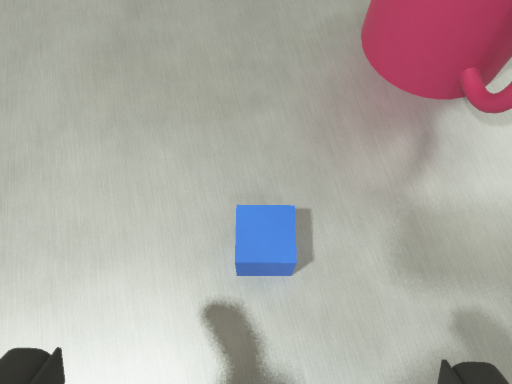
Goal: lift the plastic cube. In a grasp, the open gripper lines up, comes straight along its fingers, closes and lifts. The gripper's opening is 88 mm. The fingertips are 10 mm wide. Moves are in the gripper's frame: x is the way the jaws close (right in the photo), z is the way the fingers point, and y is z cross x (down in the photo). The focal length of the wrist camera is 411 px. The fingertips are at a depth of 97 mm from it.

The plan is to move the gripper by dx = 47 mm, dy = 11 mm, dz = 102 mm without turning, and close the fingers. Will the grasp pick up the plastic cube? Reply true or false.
false
